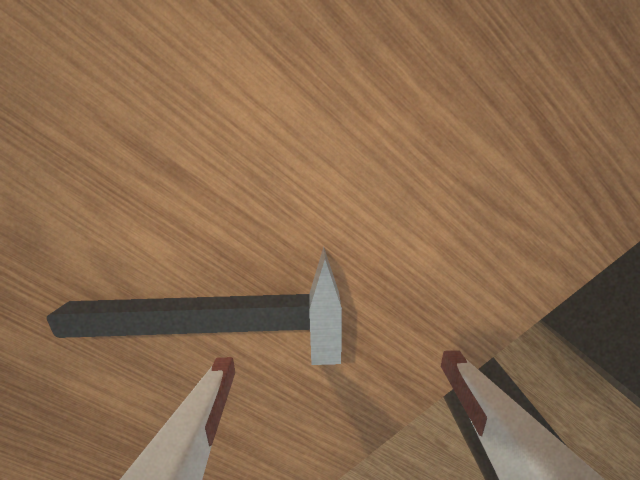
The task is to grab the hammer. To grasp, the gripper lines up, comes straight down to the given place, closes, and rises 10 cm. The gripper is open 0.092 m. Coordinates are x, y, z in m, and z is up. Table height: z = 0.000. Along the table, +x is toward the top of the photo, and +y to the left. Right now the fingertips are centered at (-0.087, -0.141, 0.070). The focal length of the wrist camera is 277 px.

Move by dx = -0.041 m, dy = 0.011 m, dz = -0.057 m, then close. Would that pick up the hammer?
Yes.
